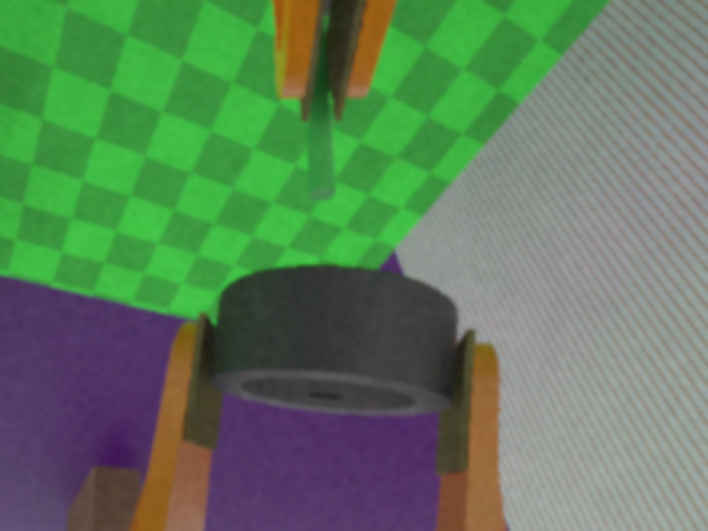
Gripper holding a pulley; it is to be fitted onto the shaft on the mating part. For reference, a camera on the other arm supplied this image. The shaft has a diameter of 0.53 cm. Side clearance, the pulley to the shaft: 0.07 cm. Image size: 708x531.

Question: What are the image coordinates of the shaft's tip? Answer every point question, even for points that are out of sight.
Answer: (322, 194)
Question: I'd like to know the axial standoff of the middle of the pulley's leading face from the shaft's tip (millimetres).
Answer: 24.2
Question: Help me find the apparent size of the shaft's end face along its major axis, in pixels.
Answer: 27
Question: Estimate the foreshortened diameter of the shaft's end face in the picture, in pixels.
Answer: 14
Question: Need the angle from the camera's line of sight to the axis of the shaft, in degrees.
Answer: 61
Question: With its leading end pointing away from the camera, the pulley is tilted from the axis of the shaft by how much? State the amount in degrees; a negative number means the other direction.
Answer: 0
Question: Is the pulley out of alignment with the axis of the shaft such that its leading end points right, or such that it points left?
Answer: Right
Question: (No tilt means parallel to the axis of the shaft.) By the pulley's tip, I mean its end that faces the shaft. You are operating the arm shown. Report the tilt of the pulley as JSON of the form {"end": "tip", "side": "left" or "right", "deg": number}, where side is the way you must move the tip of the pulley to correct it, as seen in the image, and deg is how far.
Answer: {"end": "tip", "side": "left", "deg": 9}
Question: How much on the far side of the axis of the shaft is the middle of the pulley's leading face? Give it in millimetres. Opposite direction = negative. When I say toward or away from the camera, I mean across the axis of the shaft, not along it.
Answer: -1.1
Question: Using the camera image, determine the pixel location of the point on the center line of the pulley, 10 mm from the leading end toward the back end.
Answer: (330, 359)
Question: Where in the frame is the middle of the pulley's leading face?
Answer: (335, 308)
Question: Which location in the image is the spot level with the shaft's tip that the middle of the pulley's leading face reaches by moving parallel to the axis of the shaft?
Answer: (327, 190)
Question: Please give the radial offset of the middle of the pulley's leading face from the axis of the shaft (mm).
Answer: 1.5
